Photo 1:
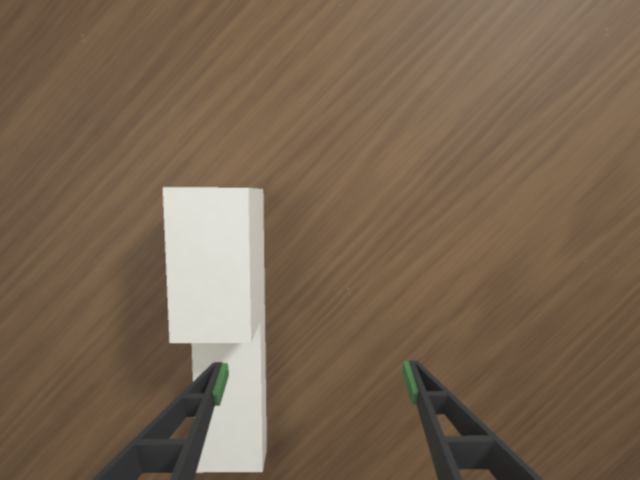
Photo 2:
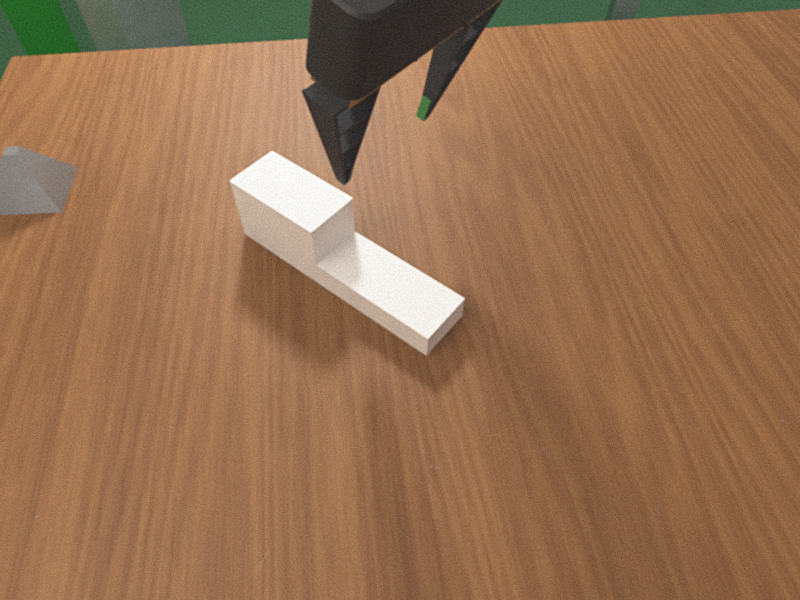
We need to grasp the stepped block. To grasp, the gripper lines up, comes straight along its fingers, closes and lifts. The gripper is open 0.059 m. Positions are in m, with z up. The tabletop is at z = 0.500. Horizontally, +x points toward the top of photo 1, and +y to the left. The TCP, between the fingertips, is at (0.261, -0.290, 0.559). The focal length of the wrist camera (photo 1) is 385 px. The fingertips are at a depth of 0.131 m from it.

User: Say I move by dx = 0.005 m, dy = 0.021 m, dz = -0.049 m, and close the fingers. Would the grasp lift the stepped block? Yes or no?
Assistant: No
